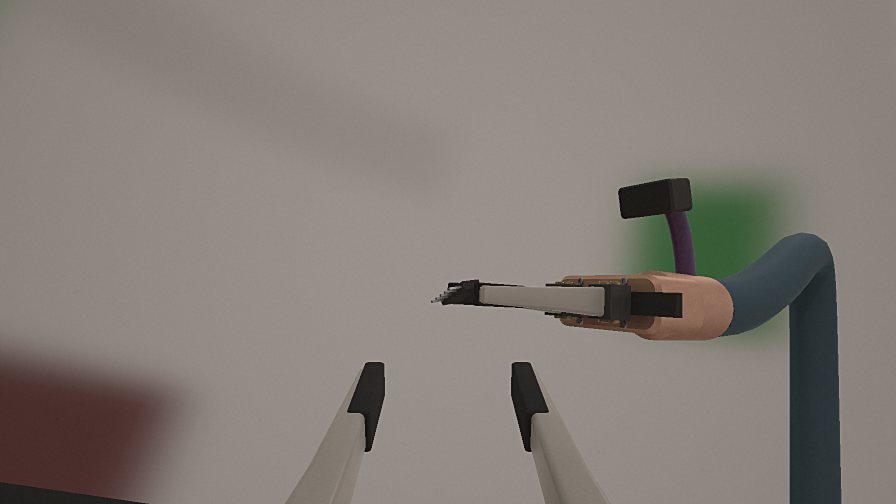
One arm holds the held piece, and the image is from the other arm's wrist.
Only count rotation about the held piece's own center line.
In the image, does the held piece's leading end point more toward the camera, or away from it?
toward
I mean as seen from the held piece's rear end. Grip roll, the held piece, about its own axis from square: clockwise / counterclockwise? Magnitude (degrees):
clockwise, 26°
